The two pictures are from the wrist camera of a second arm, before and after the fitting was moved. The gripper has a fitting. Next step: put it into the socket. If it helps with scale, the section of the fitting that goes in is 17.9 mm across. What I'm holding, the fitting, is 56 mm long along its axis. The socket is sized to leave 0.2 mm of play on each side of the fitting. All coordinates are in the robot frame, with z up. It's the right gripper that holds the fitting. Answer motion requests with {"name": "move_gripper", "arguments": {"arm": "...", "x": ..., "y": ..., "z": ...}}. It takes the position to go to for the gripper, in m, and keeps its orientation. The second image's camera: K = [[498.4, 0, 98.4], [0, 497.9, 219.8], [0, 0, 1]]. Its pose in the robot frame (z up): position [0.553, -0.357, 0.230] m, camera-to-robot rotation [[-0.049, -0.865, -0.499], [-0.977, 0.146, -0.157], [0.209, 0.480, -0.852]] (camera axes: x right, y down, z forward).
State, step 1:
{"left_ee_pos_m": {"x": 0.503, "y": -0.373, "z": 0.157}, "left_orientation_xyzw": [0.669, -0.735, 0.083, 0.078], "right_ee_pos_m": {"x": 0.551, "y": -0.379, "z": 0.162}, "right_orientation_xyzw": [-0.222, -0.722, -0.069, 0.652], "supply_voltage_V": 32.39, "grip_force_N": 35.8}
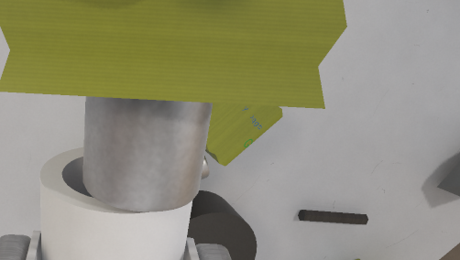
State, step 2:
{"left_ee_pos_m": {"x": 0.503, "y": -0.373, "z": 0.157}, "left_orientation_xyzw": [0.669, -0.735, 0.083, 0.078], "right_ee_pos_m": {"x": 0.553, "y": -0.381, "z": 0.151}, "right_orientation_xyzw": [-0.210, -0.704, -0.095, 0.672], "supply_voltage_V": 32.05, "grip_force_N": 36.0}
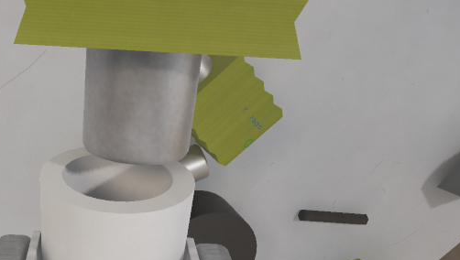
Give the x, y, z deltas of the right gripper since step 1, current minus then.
{"x": 0.002, "y": -0.002, "z": -0.011}
